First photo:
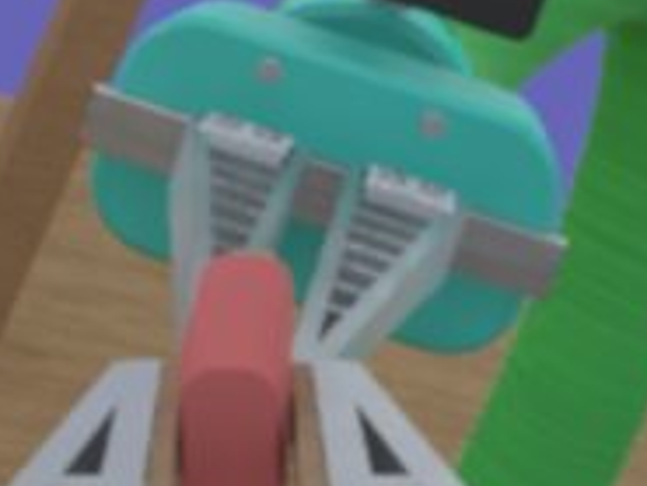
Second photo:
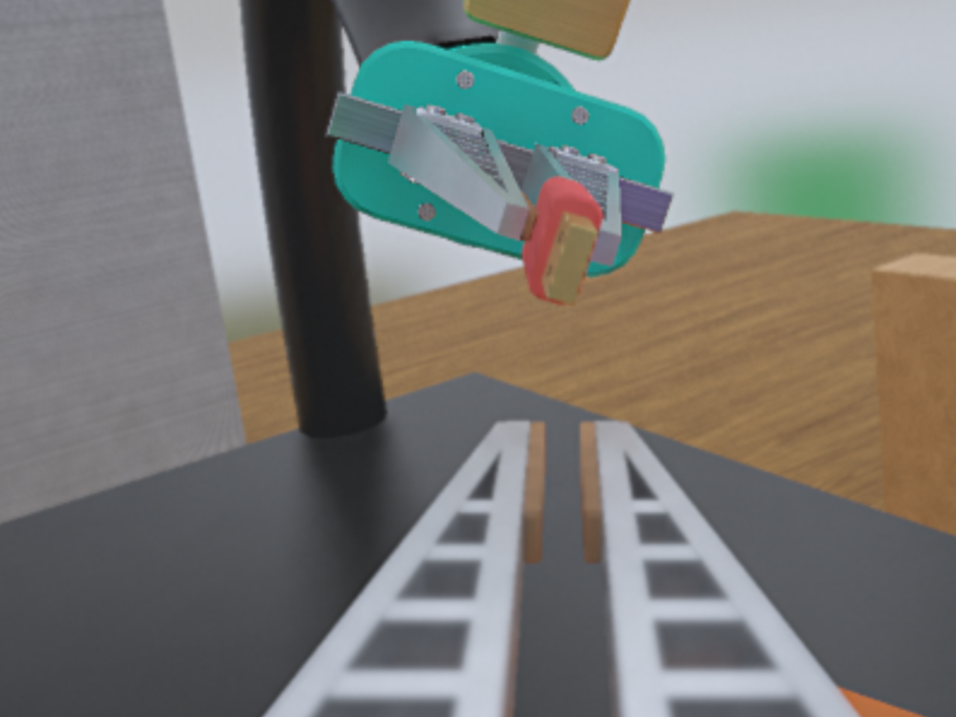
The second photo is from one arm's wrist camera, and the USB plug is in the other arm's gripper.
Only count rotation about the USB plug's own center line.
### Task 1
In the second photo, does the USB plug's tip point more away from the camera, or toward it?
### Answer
Toward
